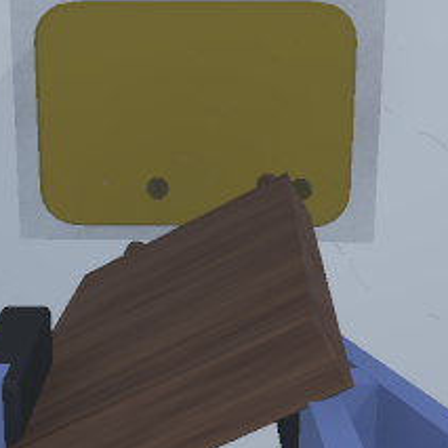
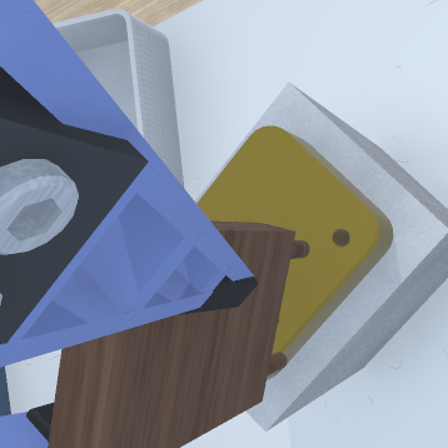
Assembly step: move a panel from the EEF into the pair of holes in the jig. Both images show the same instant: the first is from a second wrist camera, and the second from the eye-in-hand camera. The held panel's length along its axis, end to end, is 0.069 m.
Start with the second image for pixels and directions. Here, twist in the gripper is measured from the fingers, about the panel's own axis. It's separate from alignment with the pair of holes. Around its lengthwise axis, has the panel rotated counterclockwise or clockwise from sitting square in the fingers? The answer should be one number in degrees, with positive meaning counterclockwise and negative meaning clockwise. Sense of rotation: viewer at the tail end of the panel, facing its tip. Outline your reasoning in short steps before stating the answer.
Across its tip, its midline runs from (279, 367) to (304, 240)
Square in the fingers, that would run from (252, 351) to (332, 256)
So it's rolled about 29° counterclockwise
Answer: 29

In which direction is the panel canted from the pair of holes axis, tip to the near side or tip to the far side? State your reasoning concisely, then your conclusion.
If it were straight, the panel would be seen about 23° from end-on
It's seen about 25° from end-on
Its tail end leans 25 - 23 = 2° to the far side, so its tip points to the near side
Answer: Near side

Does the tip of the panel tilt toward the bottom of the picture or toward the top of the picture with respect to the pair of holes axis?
Up

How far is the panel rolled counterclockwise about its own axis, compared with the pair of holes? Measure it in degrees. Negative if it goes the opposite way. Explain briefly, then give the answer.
Across its tip, its midline runs from (279, 367) to (304, 240)
Matched to the pair of holes, that would run from (252, 351) to (332, 256)
So it's rolled about 29° counterclockwise
Answer: 29

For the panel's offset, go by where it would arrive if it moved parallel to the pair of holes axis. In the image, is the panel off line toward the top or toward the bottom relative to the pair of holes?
Toward the bottom

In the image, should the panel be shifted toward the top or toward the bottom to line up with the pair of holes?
Toward the top

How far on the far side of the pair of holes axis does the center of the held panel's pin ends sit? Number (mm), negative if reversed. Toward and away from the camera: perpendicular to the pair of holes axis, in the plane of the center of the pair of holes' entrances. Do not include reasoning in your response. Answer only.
1.9

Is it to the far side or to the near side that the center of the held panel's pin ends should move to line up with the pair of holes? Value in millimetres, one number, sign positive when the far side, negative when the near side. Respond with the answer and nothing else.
-1.9
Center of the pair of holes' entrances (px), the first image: (228, 189)
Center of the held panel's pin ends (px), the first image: (201, 217)
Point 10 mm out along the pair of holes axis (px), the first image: (230, 204)
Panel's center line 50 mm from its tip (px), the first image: (174, 340)
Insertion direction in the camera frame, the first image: [0.03, -0.19, 0.98]
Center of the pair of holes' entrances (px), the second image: (305, 279)
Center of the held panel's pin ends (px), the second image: (291, 305)
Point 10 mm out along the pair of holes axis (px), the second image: (290, 280)
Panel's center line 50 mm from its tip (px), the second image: (168, 338)
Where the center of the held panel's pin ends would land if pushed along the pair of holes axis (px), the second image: (302, 303)
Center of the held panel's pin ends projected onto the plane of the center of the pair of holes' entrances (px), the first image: (202, 206)

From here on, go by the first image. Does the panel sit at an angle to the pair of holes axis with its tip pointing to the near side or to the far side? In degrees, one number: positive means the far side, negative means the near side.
0
